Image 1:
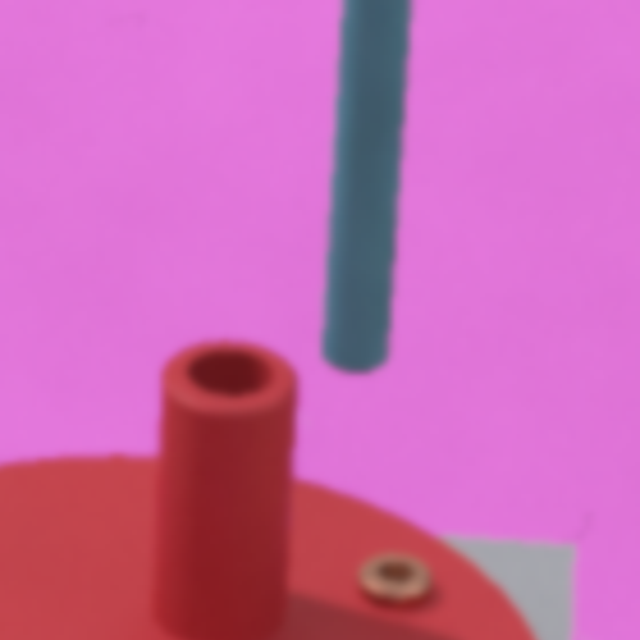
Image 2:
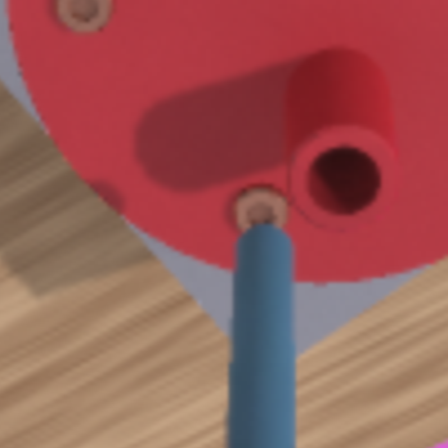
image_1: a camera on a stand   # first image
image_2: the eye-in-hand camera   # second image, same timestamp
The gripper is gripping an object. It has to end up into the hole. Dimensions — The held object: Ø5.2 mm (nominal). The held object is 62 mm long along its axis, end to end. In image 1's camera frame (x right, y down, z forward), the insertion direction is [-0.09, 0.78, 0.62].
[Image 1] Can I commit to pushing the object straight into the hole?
Not yet. Shift the object 9.1 mm left. Then guide it straight in.
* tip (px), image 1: [354, 359]
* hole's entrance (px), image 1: [230, 373]
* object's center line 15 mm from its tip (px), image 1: [365, 181]
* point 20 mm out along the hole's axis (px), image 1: [242, 134]
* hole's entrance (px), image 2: [343, 181]
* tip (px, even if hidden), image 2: [264, 248]
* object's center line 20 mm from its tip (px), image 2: [262, 352]
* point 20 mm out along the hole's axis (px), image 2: [350, 278]
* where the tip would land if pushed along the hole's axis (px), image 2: [264, 240]
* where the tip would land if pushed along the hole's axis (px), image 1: [353, 380]
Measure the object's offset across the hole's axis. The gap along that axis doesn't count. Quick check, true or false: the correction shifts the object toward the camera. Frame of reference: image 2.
True
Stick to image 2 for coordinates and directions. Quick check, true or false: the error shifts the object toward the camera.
False
